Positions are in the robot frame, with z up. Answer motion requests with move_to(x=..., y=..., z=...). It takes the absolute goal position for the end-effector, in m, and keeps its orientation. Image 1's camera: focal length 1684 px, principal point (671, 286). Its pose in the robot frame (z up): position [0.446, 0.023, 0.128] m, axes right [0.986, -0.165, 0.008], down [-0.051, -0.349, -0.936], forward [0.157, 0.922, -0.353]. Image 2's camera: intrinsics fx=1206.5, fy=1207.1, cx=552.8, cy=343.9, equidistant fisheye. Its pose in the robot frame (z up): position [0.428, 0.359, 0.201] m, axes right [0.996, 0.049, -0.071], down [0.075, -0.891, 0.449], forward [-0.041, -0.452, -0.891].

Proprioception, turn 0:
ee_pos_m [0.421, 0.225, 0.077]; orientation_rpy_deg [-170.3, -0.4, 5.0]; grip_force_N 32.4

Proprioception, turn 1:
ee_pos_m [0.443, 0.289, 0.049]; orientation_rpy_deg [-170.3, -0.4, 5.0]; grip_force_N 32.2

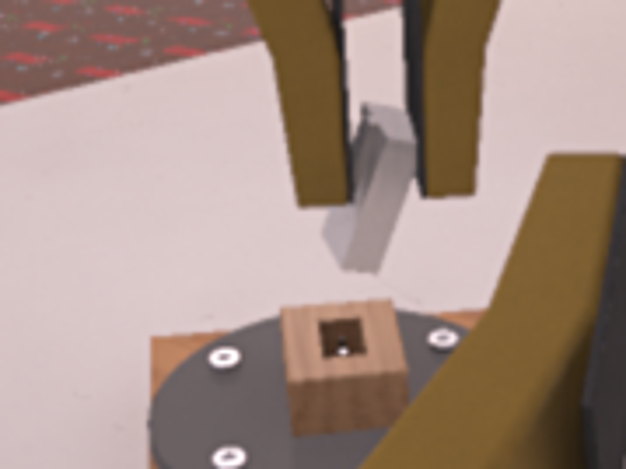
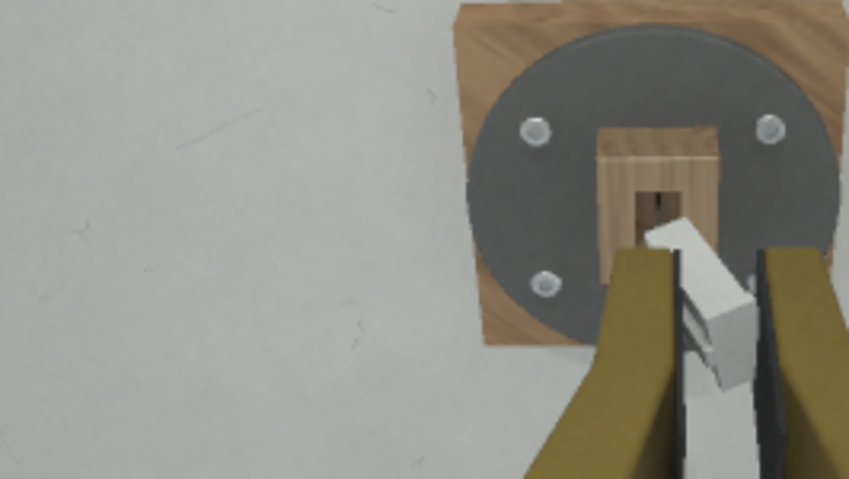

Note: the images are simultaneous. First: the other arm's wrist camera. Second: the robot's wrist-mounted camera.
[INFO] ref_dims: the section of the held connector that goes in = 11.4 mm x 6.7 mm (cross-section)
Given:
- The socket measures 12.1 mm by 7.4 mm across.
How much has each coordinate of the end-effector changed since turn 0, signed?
[0.022, 0.064, -0.028]

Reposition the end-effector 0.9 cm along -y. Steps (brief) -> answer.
Now at [0.443, 0.289, 0.049]
Move by [0.000, -0.009, 0.000]
x: 0.443 + 0.000 = 0.443
y: 0.289 - 0.009 = 0.280
z: 0.049 + 0.000 = 0.049
Final answer: move_to(x=0.443, y=0.280, z=0.049)

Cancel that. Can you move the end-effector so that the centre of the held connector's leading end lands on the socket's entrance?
move_to(x=0.441, y=0.288, z=0.035)
